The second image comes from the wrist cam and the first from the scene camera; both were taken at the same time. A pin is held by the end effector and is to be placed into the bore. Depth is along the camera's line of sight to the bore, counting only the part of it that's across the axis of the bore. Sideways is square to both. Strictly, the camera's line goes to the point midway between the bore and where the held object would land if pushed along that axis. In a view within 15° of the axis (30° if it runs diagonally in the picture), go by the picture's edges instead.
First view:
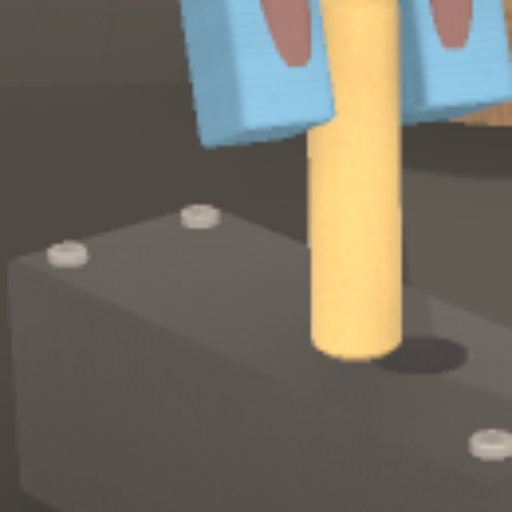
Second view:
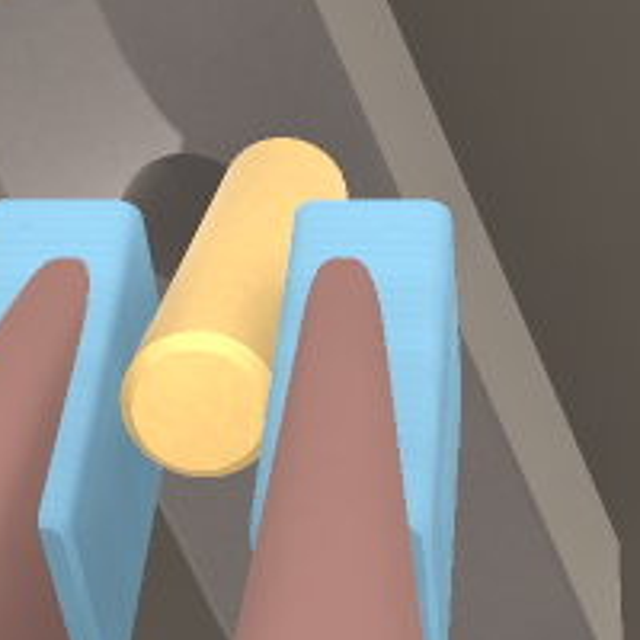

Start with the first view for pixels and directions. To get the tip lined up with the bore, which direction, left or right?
Right
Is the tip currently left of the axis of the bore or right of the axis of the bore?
Left
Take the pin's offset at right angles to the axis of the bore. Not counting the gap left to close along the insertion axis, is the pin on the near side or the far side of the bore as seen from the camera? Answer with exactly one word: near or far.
near
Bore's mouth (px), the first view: [419, 355]
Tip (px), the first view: [357, 346]
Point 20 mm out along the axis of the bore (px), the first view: [418, 195]
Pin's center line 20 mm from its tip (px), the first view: [354, 182]
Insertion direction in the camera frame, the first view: [-0.01, 0.91, 0.40]
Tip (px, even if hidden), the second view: [286, 193]
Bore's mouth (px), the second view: [189, 219]
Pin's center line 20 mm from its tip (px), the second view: [250, 281]
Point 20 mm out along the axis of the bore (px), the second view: [143, 307]
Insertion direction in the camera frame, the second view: [0.00, -0.33, 0.94]
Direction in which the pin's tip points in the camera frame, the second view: [0.00, -0.33, 0.94]
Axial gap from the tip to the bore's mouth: 4 mm
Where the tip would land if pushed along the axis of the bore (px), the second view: [292, 178]
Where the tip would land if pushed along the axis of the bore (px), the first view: [357, 377]
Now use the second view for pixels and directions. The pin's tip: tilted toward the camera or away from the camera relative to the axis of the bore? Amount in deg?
0°
